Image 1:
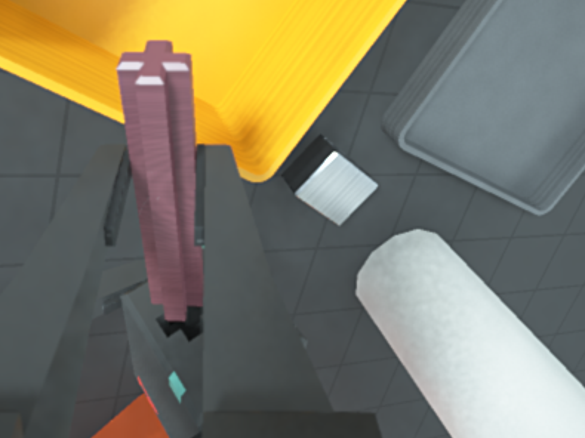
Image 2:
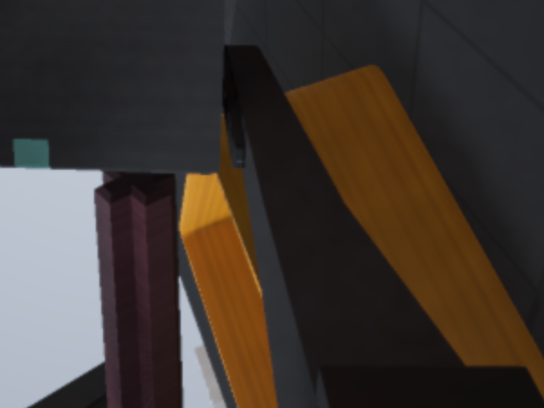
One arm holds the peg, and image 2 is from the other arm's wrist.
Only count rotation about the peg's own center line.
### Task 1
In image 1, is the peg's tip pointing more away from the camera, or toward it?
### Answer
away
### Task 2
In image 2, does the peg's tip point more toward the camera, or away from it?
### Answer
toward
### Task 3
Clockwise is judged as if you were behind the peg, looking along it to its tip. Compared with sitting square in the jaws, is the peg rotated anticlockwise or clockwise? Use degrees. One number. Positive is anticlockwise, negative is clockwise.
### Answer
-4
